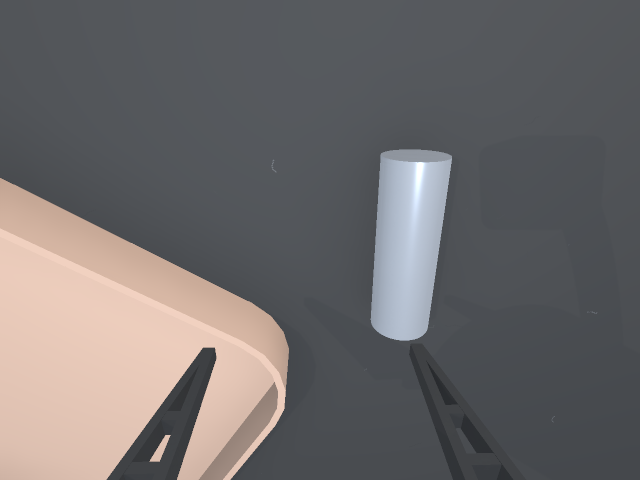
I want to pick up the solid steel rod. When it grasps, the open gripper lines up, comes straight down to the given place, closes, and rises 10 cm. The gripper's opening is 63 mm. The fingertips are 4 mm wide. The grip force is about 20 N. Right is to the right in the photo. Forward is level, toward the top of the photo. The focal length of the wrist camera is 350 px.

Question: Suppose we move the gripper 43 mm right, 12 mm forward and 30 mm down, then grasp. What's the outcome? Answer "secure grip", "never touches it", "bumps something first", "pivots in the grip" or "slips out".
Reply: never touches it

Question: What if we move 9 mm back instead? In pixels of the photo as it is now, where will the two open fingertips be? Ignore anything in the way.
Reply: [218, 373] and [407, 369]

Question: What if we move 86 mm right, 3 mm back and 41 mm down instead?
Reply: [436, 288] and [577, 286]
